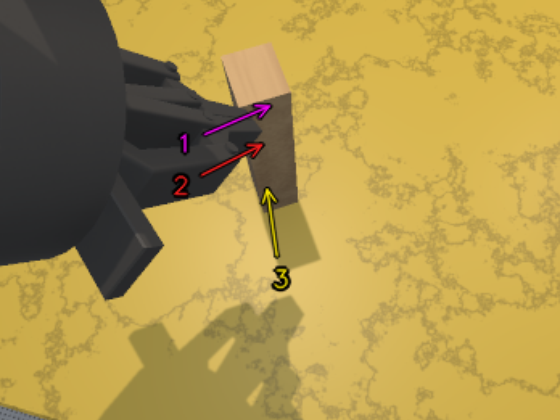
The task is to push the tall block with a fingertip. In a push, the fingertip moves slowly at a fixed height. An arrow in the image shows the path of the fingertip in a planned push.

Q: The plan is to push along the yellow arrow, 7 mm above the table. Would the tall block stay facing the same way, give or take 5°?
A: No.
